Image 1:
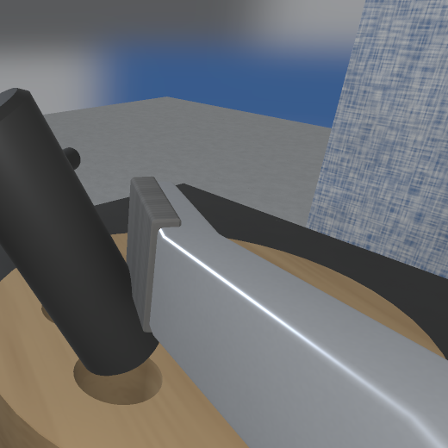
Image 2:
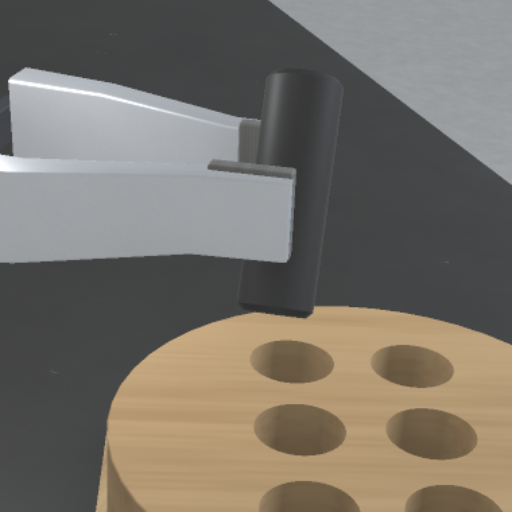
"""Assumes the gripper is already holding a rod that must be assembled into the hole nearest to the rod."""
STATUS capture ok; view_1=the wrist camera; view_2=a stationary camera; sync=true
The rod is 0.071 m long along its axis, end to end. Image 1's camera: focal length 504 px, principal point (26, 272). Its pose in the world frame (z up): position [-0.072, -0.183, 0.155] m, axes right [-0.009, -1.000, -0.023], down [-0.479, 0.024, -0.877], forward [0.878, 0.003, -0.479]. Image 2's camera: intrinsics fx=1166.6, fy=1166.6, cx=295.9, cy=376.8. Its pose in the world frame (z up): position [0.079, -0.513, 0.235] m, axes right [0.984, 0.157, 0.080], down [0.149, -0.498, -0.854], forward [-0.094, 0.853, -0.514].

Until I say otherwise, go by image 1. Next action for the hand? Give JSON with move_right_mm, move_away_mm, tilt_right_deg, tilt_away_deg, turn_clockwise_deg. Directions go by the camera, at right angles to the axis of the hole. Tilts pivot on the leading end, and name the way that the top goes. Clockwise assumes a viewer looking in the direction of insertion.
{"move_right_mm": -1.0, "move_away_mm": 6.6, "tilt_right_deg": 28, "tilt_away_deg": 8, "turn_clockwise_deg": 0}
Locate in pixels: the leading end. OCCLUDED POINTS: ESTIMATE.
(123, 346)
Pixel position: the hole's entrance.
(117, 373)
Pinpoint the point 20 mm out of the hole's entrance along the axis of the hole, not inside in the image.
(122, 316)
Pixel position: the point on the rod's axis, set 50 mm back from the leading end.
(28, 195)
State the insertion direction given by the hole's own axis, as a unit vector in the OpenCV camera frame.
[0.02, 0.88, 0.48]
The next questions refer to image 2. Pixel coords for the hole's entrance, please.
(291, 361)
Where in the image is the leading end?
(274, 314)
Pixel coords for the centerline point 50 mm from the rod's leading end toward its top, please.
(296, 147)
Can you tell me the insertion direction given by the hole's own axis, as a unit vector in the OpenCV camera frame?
[-0.08, 0.85, 0.51]
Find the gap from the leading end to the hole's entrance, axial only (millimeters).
15 mm
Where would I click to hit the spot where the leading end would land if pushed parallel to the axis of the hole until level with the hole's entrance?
(270, 357)
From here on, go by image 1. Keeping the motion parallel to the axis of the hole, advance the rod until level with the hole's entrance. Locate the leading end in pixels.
(119, 389)
